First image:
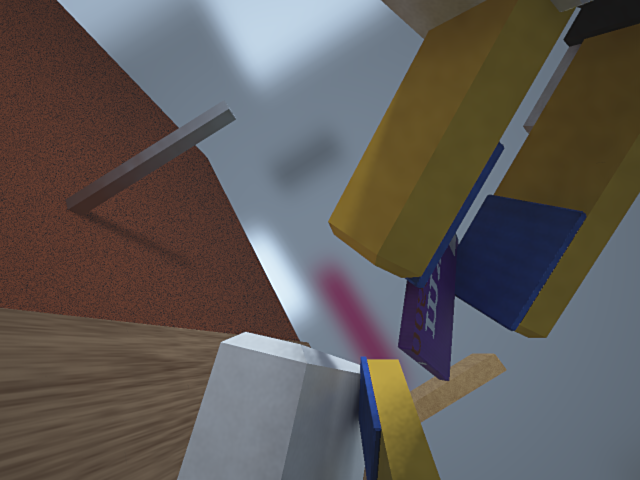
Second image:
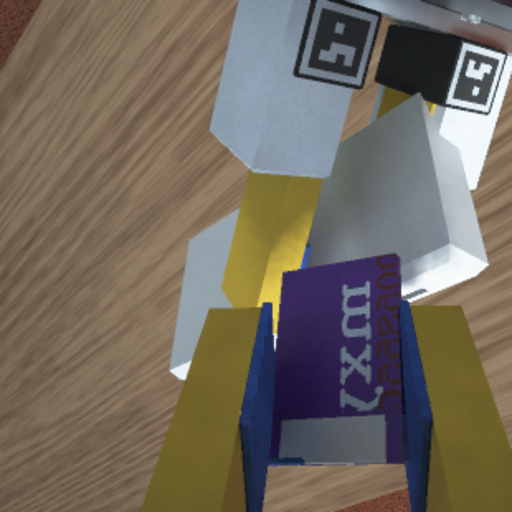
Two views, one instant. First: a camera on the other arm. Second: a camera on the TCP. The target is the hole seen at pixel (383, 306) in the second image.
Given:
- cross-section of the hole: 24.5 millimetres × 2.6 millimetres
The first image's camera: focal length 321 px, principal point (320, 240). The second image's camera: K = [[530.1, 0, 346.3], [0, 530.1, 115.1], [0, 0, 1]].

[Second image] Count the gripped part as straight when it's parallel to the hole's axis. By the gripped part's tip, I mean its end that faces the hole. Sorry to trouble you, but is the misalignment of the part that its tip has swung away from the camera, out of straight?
No
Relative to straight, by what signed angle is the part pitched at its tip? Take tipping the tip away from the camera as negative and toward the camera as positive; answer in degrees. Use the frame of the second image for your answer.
+4°
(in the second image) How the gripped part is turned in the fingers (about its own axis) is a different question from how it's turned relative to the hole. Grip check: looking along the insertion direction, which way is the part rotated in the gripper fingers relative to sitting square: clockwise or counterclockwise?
Counterclockwise
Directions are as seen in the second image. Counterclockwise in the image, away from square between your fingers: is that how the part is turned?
Yes
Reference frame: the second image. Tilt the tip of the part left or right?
Left
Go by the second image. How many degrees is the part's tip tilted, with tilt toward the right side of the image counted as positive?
5°
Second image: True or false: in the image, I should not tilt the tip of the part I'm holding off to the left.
False
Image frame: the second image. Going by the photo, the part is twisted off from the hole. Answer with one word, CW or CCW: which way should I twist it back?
CCW
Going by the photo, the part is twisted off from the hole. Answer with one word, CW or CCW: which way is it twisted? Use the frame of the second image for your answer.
CW
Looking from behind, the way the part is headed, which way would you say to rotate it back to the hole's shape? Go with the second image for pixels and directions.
Counterclockwise.
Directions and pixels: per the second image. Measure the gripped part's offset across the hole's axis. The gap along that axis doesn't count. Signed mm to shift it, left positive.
-8 mm
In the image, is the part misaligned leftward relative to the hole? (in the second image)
Yes
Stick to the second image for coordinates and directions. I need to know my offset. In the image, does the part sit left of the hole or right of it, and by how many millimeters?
Left of it, 8 mm
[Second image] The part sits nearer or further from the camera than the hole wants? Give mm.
Nearer, 26 mm.
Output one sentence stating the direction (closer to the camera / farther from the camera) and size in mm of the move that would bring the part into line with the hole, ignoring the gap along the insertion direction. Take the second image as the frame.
Move it 26 mm farther from the camera.
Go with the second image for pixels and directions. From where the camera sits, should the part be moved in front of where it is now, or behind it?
behind
